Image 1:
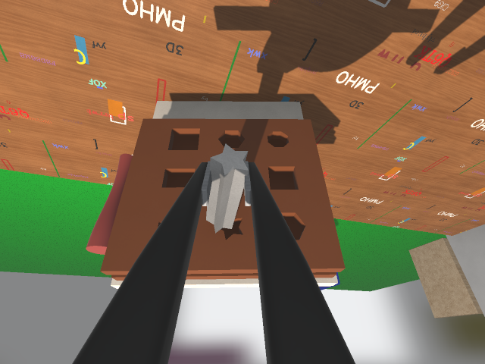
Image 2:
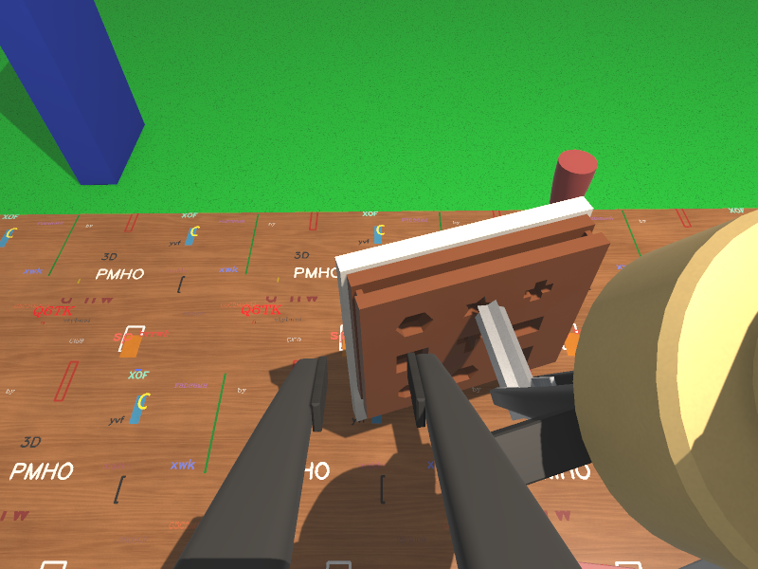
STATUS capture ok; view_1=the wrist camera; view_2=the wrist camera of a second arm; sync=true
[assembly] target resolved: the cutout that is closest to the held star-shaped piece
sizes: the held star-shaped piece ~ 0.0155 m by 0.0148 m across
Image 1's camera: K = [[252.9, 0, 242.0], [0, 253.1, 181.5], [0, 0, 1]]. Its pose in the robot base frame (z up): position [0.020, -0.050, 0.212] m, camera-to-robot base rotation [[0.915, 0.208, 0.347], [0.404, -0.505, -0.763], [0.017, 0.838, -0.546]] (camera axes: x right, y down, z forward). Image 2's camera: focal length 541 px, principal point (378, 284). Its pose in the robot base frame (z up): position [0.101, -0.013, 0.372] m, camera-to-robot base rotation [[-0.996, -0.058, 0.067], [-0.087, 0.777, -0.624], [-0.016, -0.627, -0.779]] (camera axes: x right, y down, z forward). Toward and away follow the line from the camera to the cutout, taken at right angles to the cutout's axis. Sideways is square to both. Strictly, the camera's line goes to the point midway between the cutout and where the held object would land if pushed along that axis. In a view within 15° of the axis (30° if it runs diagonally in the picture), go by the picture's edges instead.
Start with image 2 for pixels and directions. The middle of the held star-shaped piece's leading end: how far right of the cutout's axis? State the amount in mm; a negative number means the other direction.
+4.2
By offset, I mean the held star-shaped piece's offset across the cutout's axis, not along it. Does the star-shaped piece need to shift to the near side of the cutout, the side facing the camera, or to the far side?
near
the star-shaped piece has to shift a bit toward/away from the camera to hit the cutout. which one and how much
toward, 5.2 mm
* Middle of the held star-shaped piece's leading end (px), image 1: (220, 220)
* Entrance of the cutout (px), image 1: (230, 226)
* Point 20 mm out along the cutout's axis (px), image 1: (230, 210)
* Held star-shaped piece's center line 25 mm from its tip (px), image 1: (224, 199)
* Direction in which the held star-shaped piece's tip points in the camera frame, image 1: [-0.15, 0.54, 0.83]
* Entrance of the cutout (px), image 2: (477, 307)
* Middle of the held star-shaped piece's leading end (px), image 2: (488, 309)
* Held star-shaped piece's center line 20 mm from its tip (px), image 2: (501, 342)
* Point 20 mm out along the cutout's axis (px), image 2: (495, 339)
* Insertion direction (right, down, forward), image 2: [-0.30, -0.74, 0.60]
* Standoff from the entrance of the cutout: 1.0 mm
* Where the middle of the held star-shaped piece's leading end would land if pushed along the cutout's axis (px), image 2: (487, 308)
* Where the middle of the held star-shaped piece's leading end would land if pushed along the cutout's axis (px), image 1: (220, 221)
